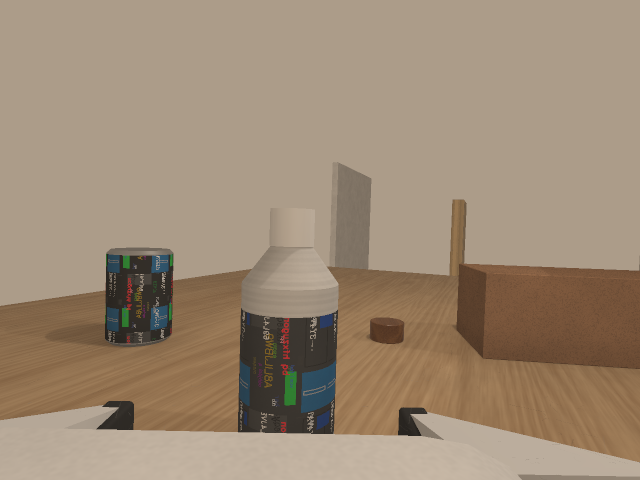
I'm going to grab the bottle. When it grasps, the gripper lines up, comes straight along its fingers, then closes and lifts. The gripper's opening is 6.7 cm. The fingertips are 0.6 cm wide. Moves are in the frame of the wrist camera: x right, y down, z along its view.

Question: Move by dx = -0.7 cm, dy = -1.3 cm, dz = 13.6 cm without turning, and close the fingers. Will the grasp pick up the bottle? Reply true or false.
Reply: true

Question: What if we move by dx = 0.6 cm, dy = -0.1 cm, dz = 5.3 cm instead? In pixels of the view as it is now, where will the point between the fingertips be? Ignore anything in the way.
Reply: [300, 355]

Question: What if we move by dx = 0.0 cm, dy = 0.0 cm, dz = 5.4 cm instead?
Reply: [286, 356]

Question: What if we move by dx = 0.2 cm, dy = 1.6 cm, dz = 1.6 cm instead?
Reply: [281, 448]

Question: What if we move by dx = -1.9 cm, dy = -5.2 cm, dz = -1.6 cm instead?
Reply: [168, 212]

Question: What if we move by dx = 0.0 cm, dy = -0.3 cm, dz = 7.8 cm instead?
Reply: [290, 333]

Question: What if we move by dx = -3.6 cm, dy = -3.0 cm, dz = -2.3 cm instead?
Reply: [63, 324]

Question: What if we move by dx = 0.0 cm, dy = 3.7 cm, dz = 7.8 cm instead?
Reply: [290, 420]
